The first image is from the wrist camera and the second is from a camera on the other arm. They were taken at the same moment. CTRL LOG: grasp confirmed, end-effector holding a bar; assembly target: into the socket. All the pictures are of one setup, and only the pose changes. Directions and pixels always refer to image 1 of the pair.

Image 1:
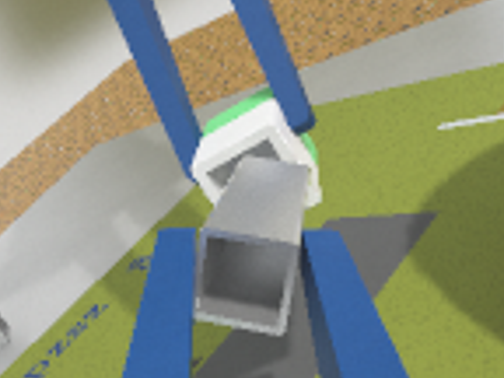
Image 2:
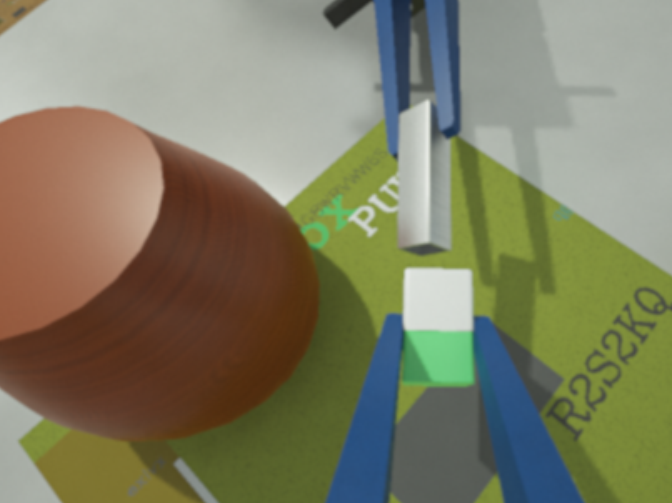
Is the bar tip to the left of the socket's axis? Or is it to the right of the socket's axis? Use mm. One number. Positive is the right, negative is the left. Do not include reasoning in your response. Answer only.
4

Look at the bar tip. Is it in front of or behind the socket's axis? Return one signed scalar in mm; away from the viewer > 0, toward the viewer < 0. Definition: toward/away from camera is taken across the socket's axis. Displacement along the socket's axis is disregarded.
-3

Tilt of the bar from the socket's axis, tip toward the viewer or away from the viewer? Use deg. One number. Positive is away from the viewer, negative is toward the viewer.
6.6

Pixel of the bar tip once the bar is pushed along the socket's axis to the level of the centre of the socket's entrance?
(272, 175)

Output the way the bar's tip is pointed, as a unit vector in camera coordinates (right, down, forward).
[0.19, -0.27, 0.94]

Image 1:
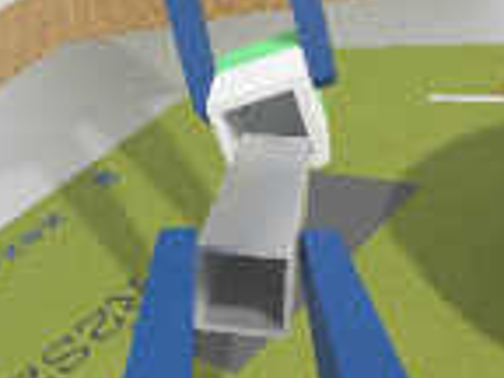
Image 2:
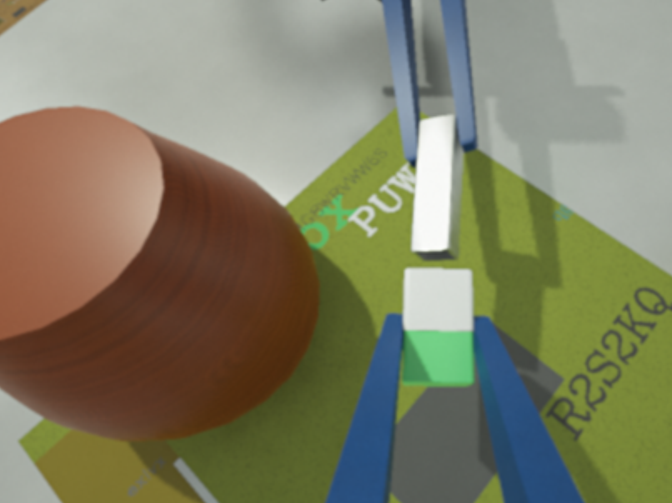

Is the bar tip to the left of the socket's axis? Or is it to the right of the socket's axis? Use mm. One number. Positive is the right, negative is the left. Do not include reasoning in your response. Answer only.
2

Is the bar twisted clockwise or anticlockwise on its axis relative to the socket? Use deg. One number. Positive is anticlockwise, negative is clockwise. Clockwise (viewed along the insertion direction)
-21.2

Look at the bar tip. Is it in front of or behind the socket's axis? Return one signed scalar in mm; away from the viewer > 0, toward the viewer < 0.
3

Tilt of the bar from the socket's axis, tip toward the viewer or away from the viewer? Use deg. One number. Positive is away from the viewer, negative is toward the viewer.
3.8

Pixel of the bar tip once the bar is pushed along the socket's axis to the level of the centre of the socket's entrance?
(274, 148)

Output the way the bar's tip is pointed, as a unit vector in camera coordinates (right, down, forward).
[0.19, -0.40, 0.90]

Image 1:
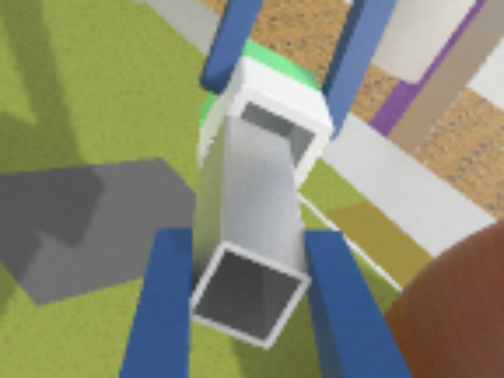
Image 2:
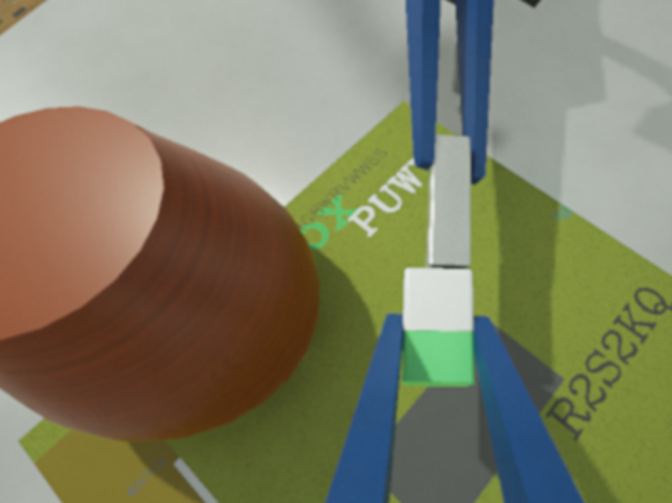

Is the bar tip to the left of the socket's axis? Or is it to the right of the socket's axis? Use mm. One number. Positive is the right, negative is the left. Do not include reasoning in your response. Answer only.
-4

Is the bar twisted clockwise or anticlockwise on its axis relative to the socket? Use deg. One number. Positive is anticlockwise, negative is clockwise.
2.4

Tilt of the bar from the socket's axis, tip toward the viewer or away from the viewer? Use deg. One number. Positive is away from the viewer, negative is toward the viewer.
0.6

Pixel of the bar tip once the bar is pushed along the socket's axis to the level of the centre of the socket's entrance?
(243, 149)

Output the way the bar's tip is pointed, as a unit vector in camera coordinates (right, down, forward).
[0.06, -0.46, 0.89]

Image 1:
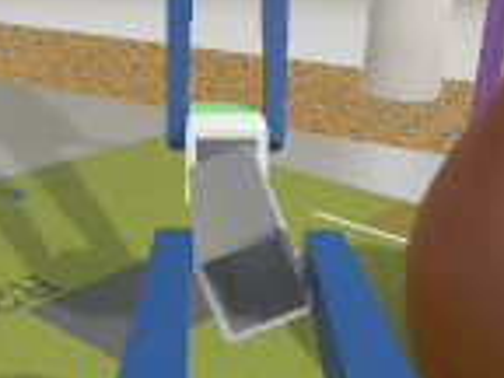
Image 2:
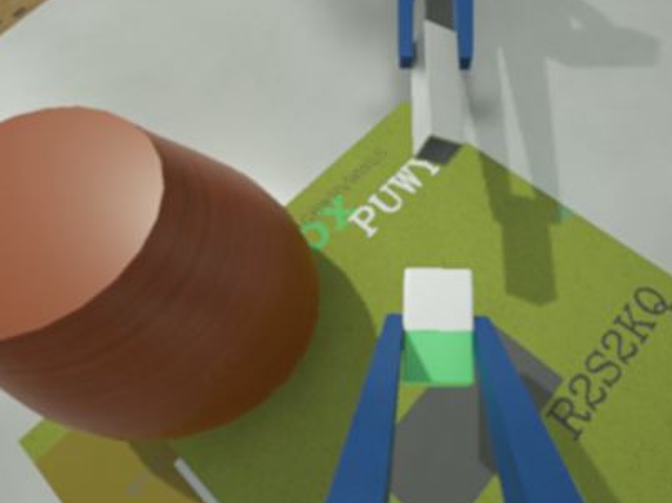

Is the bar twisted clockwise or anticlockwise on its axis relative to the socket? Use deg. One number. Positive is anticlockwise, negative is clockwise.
23.2

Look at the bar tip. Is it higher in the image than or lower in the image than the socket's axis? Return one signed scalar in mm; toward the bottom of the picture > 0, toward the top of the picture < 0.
-8

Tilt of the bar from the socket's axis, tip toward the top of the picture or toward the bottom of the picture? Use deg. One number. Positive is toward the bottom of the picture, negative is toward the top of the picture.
-0.4

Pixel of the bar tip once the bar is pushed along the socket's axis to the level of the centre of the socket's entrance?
(226, 138)

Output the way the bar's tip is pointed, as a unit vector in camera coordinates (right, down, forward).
[0.00, -0.31, 0.95]
